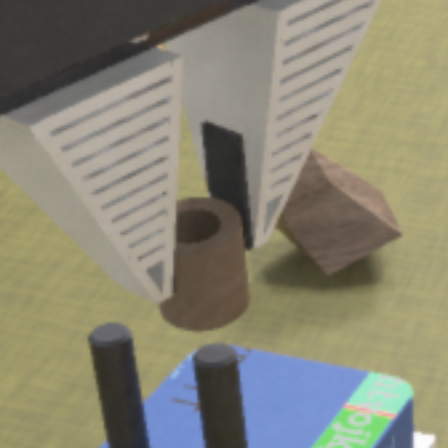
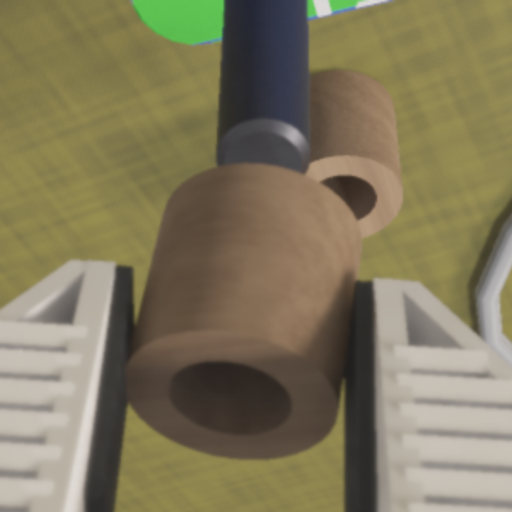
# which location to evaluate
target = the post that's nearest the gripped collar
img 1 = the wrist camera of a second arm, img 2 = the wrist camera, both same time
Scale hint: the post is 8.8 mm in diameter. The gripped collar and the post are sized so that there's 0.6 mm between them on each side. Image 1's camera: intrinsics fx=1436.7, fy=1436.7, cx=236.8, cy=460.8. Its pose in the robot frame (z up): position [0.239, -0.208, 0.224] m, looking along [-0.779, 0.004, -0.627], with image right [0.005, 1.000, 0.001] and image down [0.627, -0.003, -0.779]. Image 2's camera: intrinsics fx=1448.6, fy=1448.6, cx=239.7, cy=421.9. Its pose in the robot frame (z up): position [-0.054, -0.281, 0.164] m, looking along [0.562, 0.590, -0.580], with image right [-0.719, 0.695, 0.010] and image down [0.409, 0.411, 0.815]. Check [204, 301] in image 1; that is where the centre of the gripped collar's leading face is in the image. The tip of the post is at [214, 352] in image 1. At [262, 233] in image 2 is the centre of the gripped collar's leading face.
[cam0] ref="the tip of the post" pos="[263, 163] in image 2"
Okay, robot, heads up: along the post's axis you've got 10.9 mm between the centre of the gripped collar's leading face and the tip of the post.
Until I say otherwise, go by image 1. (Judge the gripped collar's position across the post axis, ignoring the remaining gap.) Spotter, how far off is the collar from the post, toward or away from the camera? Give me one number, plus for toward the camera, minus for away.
-0.7 mm
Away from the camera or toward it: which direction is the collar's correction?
Toward the camera.
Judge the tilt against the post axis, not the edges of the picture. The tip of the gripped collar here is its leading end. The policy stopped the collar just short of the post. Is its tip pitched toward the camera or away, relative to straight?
Its tip is pitched away from the camera.
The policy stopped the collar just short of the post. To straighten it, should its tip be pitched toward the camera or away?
Its tip should be pitched toward the camera.
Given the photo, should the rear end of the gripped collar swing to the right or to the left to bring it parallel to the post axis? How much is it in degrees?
right, 1°
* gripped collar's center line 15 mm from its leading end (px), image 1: [195, 238]
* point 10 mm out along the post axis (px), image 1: [208, 307]
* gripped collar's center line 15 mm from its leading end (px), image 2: [235, 371]
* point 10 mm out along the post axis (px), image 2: [262, 235]
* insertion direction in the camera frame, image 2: [0.02, -0.75, 0.66]
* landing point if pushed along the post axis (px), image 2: [263, 154]
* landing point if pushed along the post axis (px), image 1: [210, 351]
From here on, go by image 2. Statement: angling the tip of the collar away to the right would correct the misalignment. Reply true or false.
false
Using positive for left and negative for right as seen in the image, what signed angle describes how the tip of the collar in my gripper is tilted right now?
-8°
